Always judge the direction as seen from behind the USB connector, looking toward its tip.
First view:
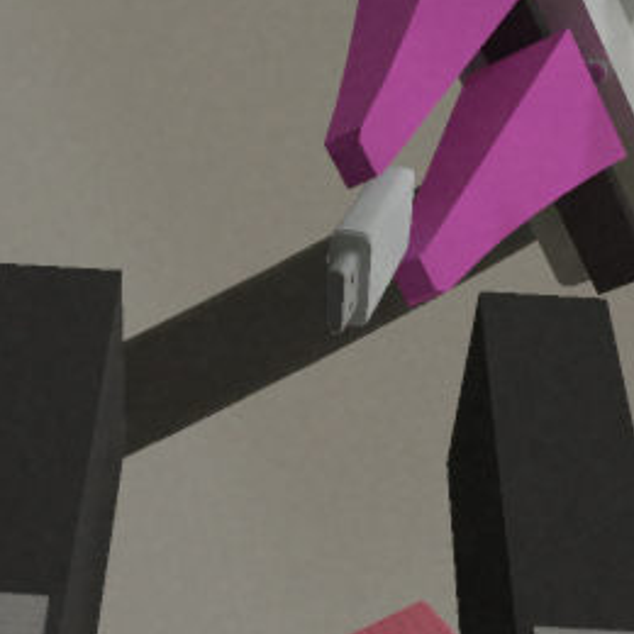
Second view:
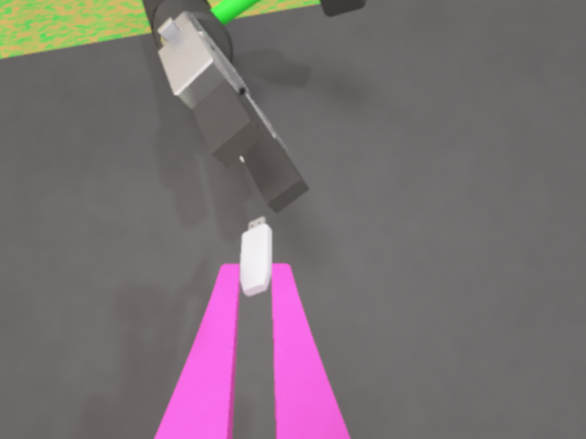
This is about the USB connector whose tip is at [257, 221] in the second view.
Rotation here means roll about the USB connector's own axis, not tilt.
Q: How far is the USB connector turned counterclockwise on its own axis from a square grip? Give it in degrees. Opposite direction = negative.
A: 31
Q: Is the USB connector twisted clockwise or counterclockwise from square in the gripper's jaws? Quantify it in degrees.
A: 31° counterclockwise
